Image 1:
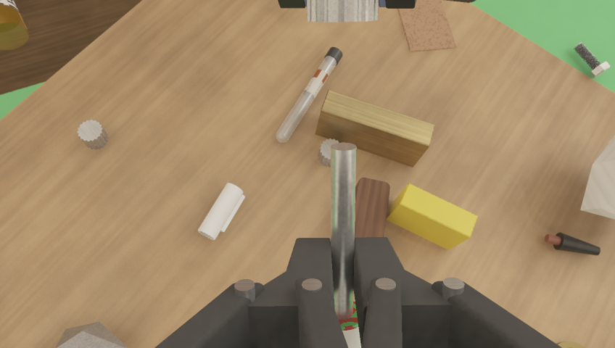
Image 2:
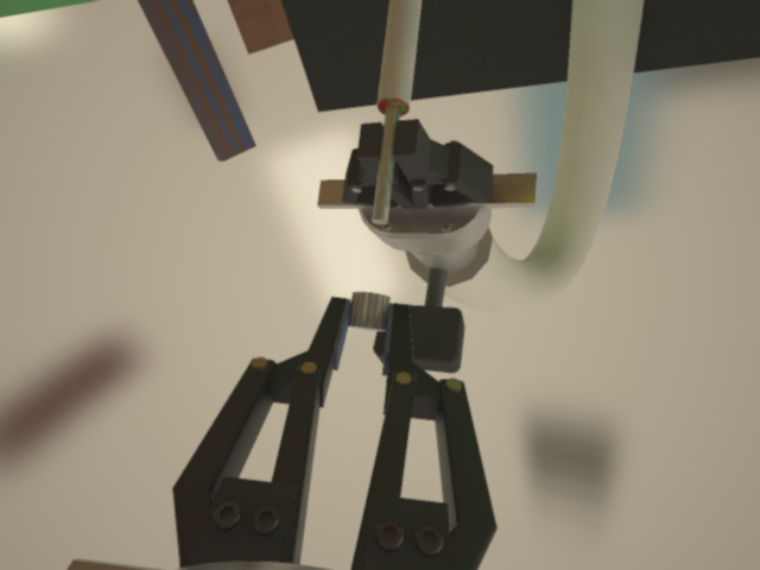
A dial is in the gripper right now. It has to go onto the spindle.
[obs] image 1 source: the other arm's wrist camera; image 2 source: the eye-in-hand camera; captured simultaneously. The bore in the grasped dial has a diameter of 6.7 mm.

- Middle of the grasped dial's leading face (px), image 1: (342, 20)
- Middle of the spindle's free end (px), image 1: (343, 146)
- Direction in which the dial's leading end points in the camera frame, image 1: [0.02, 0.94, 0.34]
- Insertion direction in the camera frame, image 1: [0.02, 0.93, 0.37]
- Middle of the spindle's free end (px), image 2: (379, 222)
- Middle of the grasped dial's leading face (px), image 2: (371, 295)
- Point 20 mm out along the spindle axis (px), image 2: (374, 269)
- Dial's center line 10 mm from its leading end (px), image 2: (368, 319)
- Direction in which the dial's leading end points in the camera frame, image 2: [0.12, -0.98, 0.17]
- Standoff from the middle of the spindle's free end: 30.1 mm
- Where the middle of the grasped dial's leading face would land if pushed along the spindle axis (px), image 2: (379, 223)
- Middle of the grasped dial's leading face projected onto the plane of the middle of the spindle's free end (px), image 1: (341, 148)

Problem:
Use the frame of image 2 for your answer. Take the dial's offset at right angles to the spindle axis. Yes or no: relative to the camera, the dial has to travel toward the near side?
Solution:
Yes

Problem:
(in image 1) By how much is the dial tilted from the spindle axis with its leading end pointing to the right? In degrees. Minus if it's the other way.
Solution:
0

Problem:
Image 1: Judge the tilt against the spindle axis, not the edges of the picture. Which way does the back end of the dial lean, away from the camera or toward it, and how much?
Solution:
Away from the camera, 2 degrees.

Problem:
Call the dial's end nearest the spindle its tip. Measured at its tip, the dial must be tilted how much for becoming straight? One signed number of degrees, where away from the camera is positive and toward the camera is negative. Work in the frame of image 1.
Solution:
+2°
